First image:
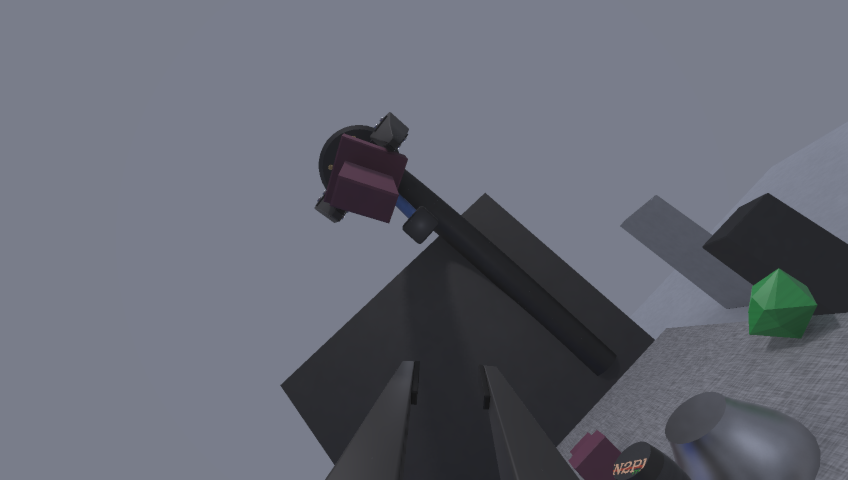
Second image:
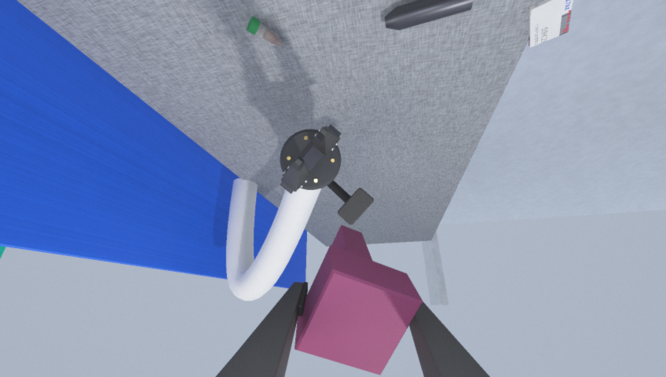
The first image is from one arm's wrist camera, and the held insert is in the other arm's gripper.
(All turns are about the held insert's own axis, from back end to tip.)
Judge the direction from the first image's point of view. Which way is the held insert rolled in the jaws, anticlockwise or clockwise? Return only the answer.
Anticlockwise

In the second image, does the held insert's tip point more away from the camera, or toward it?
Away

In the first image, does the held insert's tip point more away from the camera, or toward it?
Toward

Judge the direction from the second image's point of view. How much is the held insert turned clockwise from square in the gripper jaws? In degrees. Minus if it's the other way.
+21.1
